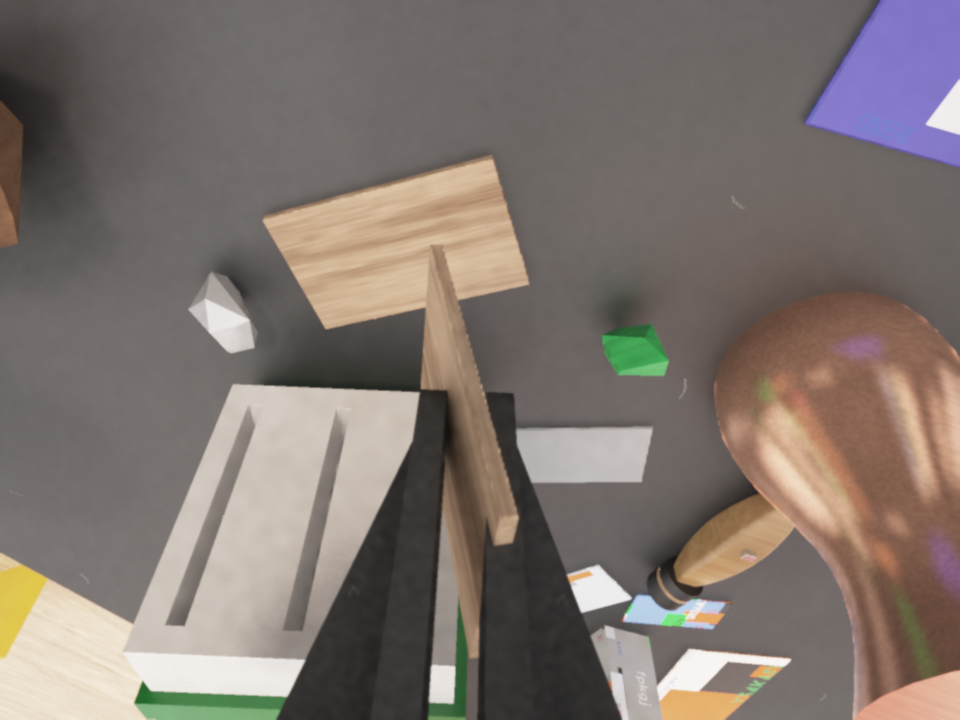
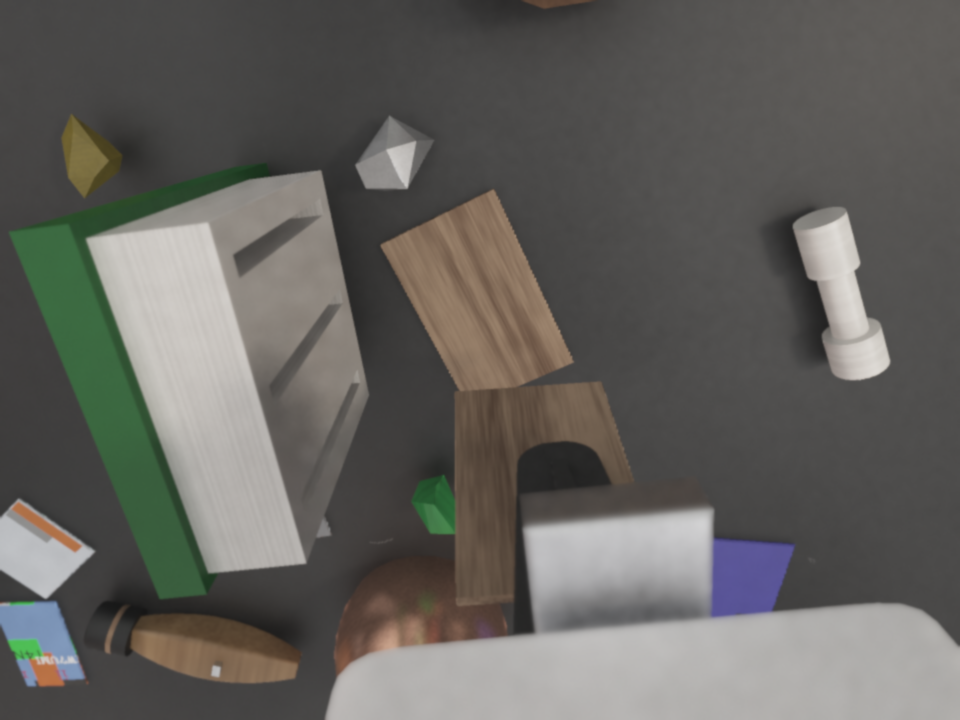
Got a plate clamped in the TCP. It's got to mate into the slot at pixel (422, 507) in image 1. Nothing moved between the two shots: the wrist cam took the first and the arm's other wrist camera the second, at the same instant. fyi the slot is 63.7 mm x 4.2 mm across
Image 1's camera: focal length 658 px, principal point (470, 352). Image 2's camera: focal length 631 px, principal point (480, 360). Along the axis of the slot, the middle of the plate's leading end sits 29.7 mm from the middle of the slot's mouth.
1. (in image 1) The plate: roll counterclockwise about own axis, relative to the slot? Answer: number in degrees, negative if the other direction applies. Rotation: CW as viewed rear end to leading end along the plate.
12
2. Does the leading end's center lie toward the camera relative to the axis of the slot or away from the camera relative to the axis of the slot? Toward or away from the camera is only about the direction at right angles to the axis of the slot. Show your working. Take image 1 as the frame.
Image 1: leading end at (447, 499), slot at (422, 507)
Image 2: leading end at (455, 479), slot at (335, 428)
Let g be the gap along the axis, d the offset away from image 1's camera, and s the offset to the right in image 1
s ≈ 5.3 mm
In image 1 it looks 1.3 mm out along the axis: 0.56 g + 0.83 d - 0.02 s = 1.3
In image 2 it looks 24.9 mm out along the axis: 0.96 g + 0.24 d + 0.15 s = 24.9
Solving: g = 29.7 mm, d = -18.3 mm
So: Toward
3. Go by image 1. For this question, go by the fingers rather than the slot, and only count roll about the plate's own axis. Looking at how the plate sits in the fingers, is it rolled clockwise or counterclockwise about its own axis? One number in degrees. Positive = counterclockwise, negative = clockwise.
12
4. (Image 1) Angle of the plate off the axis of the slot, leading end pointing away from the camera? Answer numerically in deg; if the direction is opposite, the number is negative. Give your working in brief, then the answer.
If it were straight, the plate would be seen about 35° from end-on
It's seen about 36° from end-on
Its rear end leans 36 - 35 = 1° away from the camera, so its leading end points toward the camera
So: -1
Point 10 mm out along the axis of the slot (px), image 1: (421, 482)
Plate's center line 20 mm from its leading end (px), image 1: (455, 431)
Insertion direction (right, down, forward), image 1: [-0.03, 0.74, 0.68]
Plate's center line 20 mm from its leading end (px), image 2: (544, 473)
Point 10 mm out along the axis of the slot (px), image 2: (375, 424)
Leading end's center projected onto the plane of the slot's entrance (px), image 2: (325, 493)
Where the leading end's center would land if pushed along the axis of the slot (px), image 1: (445, 576)
